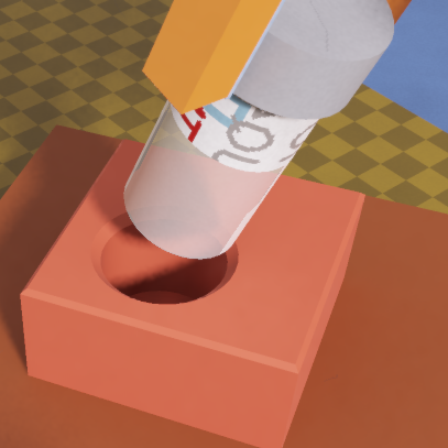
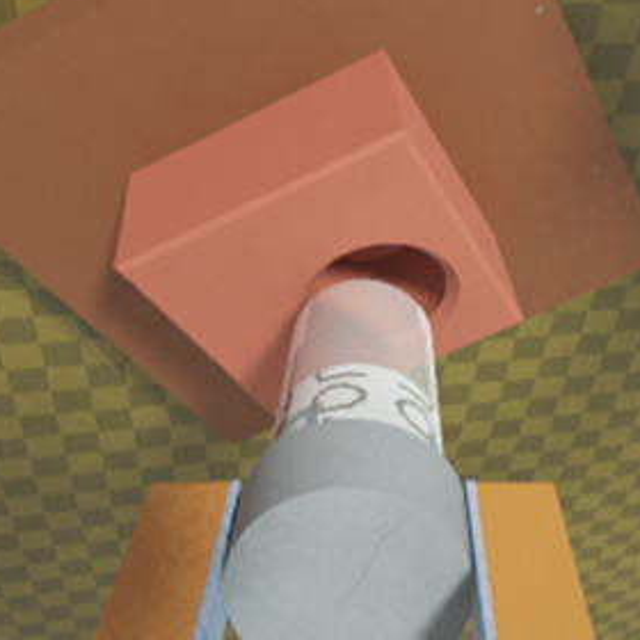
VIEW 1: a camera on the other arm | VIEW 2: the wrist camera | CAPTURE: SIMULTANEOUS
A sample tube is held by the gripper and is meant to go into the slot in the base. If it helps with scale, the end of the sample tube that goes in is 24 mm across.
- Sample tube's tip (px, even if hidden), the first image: x=180, y=212
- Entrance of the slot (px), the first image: x=164, y=252
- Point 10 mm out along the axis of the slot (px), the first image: x=166, y=213
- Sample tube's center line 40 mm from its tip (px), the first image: x=274, y=51
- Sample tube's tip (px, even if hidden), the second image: x=362, y=338
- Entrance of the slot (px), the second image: x=381, y=301
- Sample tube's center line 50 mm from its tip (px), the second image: x=349, y=582
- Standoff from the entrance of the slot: 7 mm
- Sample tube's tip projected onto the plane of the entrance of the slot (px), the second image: x=357, y=305
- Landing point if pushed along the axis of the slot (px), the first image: x=177, y=241
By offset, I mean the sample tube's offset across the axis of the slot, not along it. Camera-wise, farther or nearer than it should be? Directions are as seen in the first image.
Farther
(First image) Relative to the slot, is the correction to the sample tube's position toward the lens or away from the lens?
Toward the lens
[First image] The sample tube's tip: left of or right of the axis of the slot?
Right
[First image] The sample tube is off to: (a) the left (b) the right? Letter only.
b
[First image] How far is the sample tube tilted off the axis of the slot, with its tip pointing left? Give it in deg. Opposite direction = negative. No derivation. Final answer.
19
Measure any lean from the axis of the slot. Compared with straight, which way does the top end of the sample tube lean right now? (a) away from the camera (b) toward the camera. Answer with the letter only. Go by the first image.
b
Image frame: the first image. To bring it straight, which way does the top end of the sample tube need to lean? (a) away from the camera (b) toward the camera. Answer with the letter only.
a
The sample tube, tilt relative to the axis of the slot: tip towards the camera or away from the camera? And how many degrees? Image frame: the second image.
Away, 20°
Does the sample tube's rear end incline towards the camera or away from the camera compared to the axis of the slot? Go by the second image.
Towards
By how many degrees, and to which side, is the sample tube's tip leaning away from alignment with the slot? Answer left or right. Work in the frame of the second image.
6 degrees, right
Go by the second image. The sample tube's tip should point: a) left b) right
a
